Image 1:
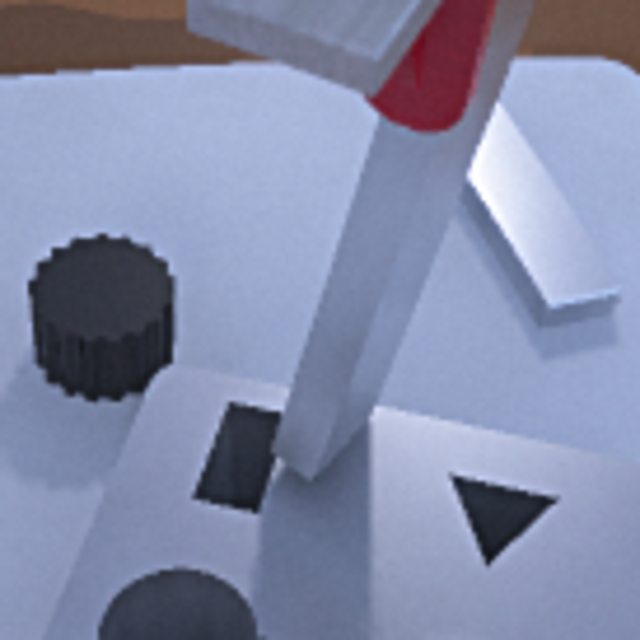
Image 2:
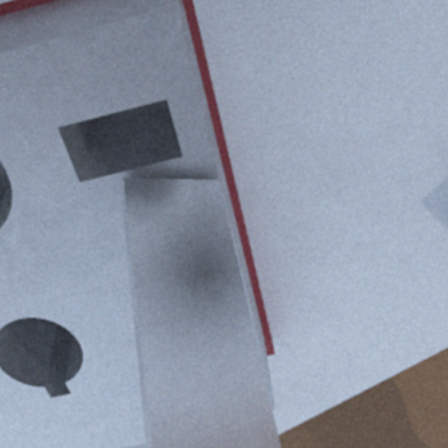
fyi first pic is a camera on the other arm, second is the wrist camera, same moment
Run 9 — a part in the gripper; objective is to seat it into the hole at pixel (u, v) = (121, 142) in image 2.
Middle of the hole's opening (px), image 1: (242, 456)
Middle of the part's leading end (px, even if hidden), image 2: (170, 195)
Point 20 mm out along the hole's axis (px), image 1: (240, 390)
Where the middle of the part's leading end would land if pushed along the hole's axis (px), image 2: (170, 191)
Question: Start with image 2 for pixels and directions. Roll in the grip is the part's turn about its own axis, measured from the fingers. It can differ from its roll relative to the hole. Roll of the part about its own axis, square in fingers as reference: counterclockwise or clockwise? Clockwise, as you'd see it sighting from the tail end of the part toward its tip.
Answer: Clockwise
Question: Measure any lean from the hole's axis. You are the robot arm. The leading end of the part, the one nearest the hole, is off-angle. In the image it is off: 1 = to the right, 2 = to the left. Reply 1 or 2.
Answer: 2
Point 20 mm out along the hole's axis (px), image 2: (117, 182)
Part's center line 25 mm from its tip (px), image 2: (181, 267)
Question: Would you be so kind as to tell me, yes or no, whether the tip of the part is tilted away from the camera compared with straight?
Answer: No
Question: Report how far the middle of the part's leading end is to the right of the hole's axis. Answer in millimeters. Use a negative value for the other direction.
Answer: 11.5
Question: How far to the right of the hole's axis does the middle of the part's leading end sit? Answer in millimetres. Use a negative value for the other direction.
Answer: 11.5
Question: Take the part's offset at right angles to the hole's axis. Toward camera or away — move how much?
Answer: 10.4 mm toward the camera.
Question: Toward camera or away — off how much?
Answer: 10.4 mm away from the camera.
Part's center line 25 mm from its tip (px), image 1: (351, 353)
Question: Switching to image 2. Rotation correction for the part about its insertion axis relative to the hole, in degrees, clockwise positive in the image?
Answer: -19
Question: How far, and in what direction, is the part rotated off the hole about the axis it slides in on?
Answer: 19 degrees clockwise
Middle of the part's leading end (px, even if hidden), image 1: (320, 436)
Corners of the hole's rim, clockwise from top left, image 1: (228, 401), (291, 414), (257, 514), (191, 499)
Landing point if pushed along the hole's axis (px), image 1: (320, 442)
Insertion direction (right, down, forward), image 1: [0.06, 0.59, 0.80]
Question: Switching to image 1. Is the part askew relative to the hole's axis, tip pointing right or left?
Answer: Left
